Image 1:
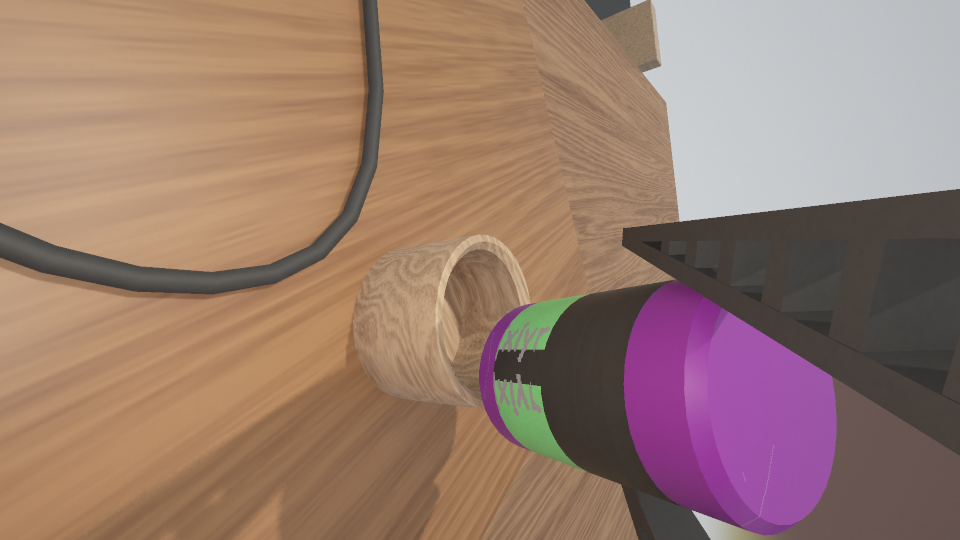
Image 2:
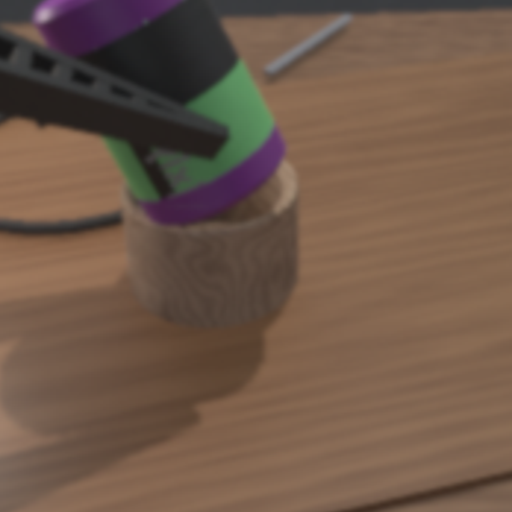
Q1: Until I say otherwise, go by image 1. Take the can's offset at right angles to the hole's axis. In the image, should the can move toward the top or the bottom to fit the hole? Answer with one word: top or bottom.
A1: top
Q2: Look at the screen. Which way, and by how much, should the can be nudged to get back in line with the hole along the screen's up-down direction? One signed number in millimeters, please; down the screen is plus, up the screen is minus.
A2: -15.3 mm
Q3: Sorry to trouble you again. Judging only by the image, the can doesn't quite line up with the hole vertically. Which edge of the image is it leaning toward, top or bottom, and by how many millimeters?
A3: Bottom, 15.3 mm
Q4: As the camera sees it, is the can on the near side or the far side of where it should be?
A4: the far side
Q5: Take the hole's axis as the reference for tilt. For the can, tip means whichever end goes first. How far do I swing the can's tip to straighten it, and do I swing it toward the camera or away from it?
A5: 27°, toward the camera
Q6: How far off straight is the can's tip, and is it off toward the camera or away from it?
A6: 27°, away from the camera
